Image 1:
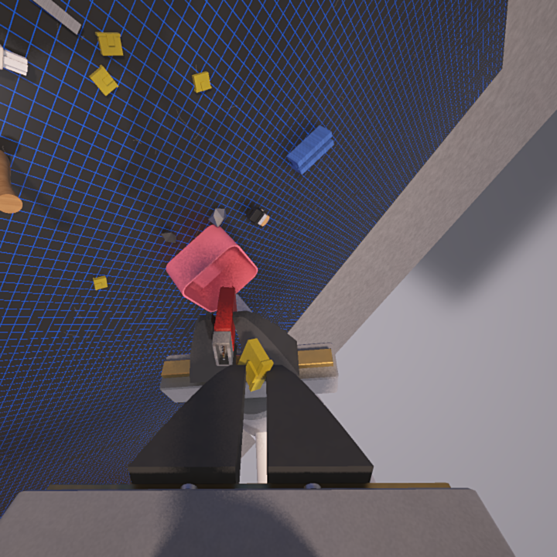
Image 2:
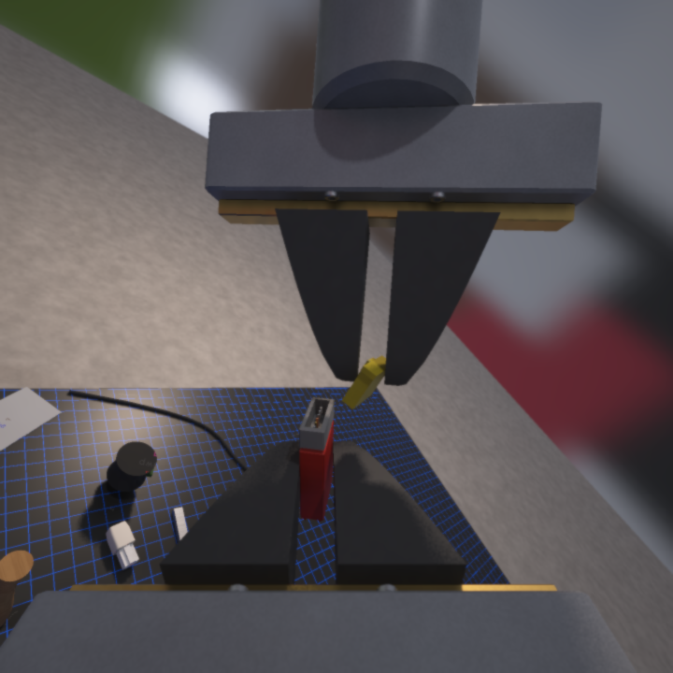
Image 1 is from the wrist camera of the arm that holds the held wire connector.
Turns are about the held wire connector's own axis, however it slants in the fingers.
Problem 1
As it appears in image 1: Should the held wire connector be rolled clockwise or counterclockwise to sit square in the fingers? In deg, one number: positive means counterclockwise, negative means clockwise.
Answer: 20
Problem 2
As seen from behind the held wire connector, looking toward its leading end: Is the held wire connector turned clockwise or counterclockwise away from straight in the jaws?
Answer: clockwise
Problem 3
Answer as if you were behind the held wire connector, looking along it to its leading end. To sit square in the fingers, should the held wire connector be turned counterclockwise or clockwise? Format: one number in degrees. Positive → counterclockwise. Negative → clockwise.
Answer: 20
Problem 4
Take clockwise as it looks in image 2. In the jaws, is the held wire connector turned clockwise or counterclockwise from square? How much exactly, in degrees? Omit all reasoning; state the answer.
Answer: clockwise, 20 degrees
